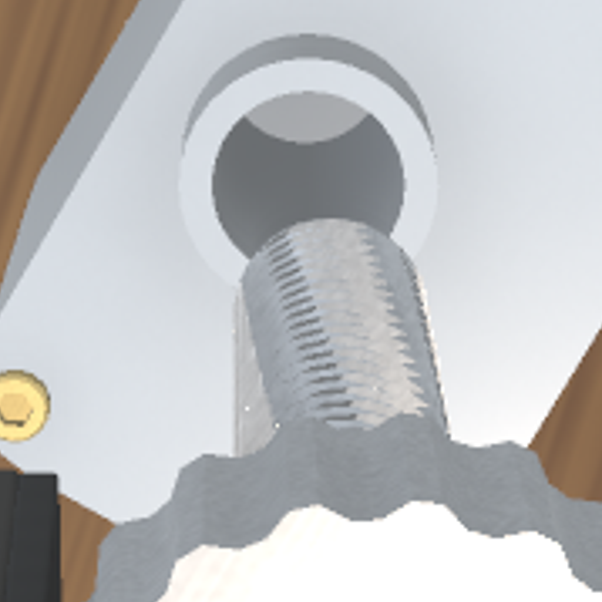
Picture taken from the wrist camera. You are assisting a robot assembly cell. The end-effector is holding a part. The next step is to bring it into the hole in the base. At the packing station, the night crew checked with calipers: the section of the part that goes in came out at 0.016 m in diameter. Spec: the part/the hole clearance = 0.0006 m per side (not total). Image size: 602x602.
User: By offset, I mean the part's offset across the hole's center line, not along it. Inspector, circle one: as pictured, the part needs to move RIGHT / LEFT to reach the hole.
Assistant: Left
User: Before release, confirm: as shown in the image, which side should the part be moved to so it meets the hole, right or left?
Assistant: Left
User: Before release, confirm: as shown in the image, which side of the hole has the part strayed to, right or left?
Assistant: Right
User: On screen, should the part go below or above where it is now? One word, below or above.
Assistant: above
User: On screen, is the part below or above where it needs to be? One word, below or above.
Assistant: below
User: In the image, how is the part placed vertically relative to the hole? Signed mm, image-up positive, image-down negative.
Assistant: -3.9 mm
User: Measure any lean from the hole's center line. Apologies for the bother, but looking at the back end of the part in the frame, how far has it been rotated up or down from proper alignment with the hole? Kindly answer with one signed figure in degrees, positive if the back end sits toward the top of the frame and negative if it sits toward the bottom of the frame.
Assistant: -2°
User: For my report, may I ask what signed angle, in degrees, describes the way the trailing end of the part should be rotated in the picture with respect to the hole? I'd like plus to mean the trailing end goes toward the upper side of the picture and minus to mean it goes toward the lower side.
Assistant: +2°
